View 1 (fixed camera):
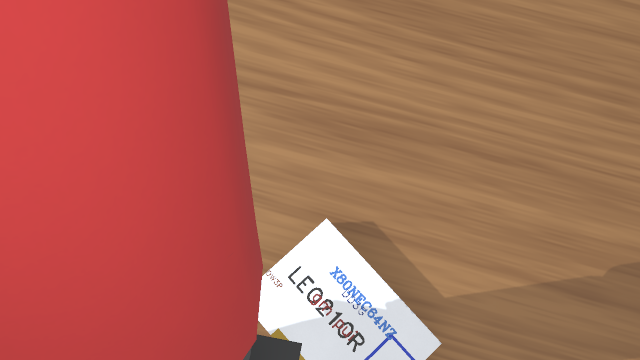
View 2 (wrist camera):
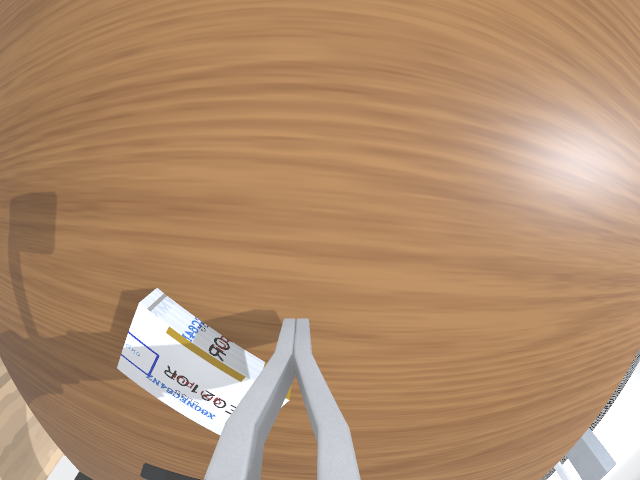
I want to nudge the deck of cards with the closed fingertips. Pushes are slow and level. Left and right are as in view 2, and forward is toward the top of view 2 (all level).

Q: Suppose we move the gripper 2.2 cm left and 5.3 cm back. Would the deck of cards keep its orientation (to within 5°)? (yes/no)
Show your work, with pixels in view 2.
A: The push goes from (297, 332) to (265, 397).
In view 2, it goes mostly down.
The center of mass is at (196, 377).
The push's line passes right of the center of mass.
Pushing down, right of the center of mass, turns it clockwise.
Answer: no

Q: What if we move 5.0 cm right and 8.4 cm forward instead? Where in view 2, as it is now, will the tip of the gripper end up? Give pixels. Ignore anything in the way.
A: (407, 163)
